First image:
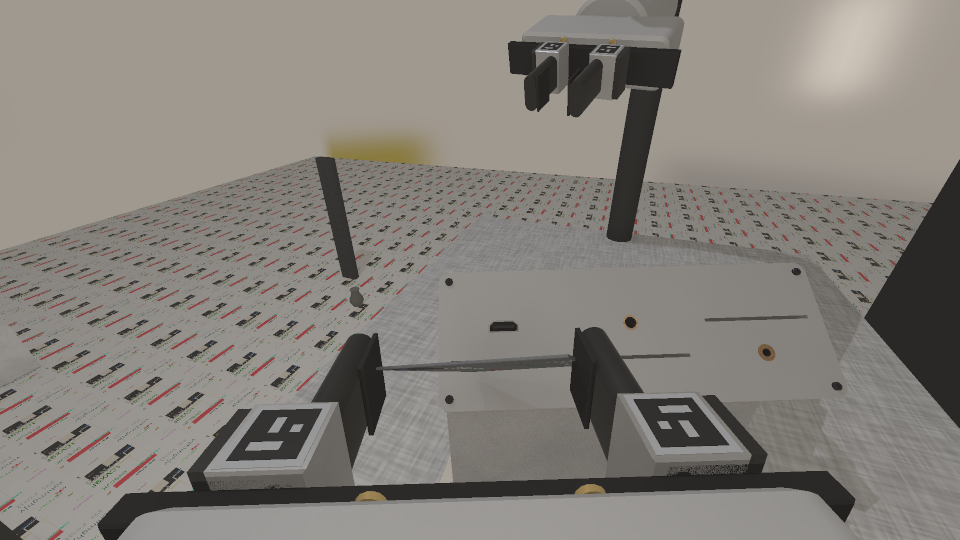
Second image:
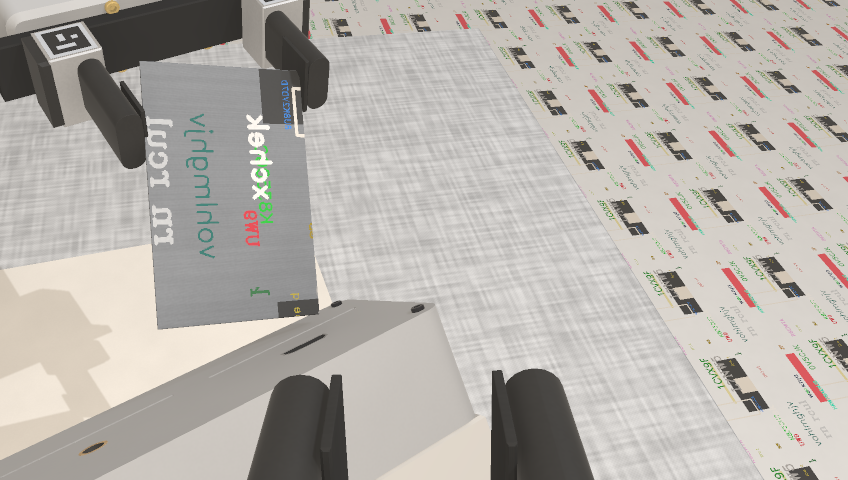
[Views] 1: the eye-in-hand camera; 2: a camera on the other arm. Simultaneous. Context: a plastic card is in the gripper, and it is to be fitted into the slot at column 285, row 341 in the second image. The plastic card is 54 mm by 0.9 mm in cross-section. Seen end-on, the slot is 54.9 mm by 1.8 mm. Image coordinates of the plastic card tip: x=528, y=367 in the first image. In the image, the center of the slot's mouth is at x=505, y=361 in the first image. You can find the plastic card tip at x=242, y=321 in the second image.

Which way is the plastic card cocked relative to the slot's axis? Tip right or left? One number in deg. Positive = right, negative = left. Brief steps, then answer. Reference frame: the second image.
Tip at x=242, y=321
50 mm back along its center line: x=230, y=171
If it were straight, that would be at x=185, y=178
The difference has a component of 45.3 px right
At about 3.14 px/mm, that's 45.3 / 3.14 = 14.4 mm
Its rear end leans asin(14.4 / 50) = 17° that way, so its tip points left
=> -17
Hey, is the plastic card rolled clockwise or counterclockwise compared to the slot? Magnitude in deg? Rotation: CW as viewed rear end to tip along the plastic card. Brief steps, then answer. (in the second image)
Across its tip, its midline runs from x=162, y=329 to x=315, y=314
Matched to the slot, that would run from x=162, y=329 to x=315, y=314
So it's rolled about 0°
=> 0 deg
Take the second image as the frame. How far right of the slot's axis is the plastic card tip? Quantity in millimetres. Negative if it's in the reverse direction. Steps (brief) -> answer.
Tip at x=242, y=321, slot at x=285, y=341
Gap along the axis ≈ 11.1 mm
Pushed straight in, it lands at x=254, y=352
Its miss has a component of 32.8 px left
Scale that way ≈ 3.1 px/mm
Offset = 32.8 / 3.1 = 10.6 mm
=> -10.6
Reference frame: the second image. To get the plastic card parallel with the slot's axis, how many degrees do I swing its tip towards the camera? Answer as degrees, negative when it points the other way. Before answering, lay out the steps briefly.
If it were straight, the plastic card would be seen about 81° from end-on
It's seen about 90° from end-on
Its rear end leans 90 - 81 = 9° farther from the camera, so its tip points closer to the camera
=> -9
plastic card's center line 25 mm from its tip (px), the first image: x=516, y=366
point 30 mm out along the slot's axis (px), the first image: x=510, y=352
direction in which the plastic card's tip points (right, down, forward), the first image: [0.32, 0.26, 0.91]
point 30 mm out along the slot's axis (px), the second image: x=252, y=256
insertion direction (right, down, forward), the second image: [0.34, 0.93, 0.14]
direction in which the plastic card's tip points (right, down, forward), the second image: [0.09, 0.99, -0.08]
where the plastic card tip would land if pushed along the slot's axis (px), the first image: x=525, y=370
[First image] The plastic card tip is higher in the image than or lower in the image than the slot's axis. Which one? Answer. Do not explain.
lower
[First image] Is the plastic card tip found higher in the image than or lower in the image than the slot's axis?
lower
